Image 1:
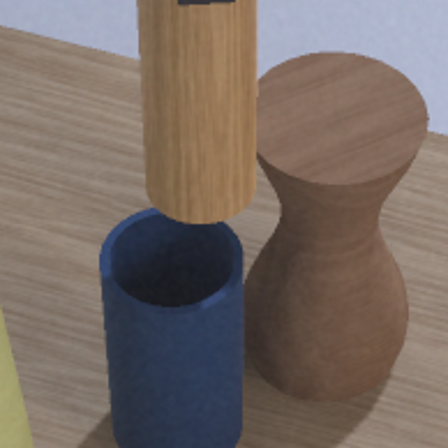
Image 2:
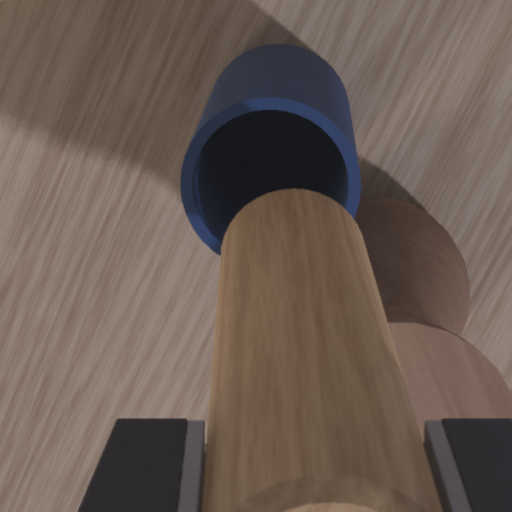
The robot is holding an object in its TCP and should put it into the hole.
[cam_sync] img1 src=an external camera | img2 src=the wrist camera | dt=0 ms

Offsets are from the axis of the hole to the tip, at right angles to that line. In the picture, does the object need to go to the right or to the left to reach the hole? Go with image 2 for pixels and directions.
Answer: It needs to go to the left.
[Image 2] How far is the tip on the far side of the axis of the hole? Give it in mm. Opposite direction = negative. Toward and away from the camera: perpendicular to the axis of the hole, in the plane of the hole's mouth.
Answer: 7.7
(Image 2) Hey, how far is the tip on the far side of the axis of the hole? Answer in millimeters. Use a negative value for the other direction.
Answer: 7.7
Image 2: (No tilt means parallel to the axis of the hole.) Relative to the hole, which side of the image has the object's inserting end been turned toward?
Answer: Left
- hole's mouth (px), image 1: x=171, y=259
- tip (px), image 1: x=201, y=190
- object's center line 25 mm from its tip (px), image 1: x=199, y=113
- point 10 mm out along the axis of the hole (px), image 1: x=170, y=232
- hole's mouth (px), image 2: x=270, y=186
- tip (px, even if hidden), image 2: x=292, y=255
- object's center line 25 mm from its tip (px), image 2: x=297, y=304
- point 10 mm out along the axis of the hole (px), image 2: x=268, y=200
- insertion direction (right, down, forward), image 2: [0.05, -0.26, 0.96]
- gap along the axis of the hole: 18.9 mm
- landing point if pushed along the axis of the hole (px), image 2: x=294, y=224
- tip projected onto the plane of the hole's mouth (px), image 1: x=201, y=242
